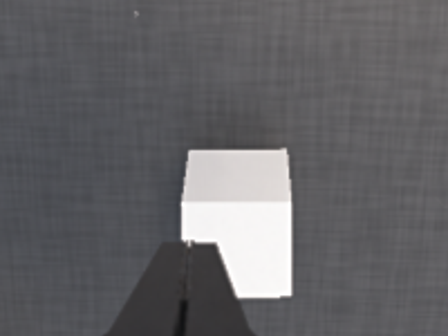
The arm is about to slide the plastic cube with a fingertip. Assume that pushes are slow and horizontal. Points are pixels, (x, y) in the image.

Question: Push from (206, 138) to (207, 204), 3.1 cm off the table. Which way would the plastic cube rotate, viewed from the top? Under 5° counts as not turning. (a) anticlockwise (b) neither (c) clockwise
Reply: a
